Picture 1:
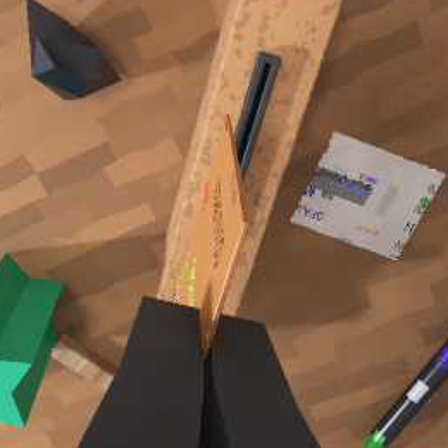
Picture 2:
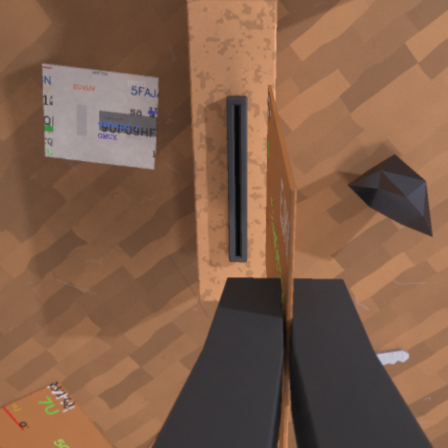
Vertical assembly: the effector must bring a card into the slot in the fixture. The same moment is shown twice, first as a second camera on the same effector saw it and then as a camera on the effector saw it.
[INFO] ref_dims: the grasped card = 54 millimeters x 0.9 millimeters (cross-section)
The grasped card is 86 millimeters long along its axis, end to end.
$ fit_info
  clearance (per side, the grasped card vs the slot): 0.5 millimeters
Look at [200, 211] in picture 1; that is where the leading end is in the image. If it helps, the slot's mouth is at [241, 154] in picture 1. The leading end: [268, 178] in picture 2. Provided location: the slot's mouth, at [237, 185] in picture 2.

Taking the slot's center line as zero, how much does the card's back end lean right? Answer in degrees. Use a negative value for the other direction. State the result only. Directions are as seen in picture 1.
-2
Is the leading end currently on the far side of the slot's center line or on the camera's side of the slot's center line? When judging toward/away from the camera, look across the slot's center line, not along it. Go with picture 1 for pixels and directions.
far side
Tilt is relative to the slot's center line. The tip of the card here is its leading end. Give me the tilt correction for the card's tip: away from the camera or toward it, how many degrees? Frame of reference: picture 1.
Toward the camera, 2°
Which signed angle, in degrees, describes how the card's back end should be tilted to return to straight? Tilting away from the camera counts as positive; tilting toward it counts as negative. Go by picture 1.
+2°
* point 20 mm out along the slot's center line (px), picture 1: [247, 172]
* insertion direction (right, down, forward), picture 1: [0.04, -0.42, 0.91]
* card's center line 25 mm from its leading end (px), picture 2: [271, 209]
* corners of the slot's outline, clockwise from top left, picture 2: [233, 107], [239, 107], [240, 255], [235, 255]
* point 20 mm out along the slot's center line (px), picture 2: [233, 205]
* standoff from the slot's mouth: 28 mm
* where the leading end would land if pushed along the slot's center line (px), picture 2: [268, 153]
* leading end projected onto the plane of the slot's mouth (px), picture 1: [197, 182]
